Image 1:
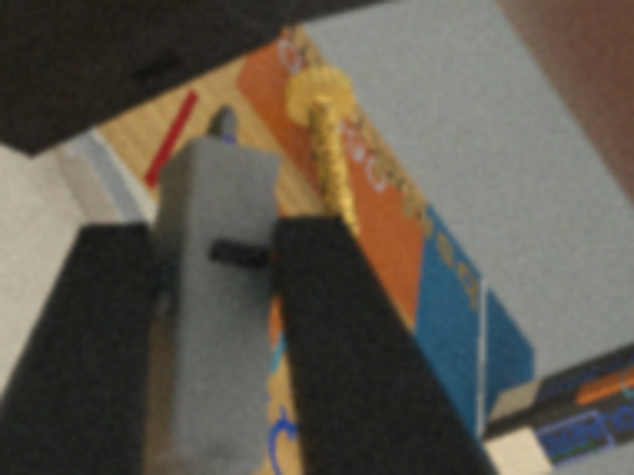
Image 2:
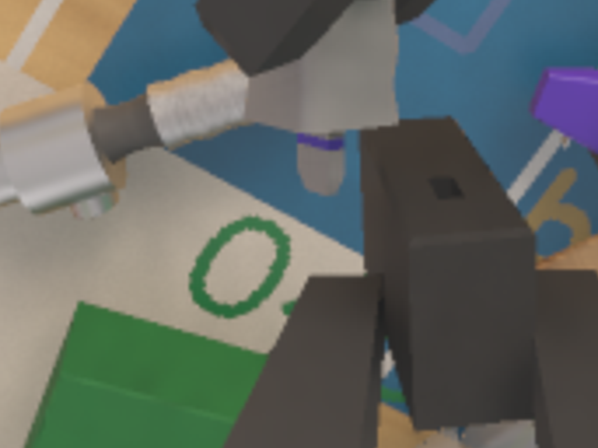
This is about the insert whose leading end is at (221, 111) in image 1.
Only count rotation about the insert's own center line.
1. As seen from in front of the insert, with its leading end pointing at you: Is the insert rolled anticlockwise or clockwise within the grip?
anticlockwise

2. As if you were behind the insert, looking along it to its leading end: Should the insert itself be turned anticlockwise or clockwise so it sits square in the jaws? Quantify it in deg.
anticlockwise, 24°
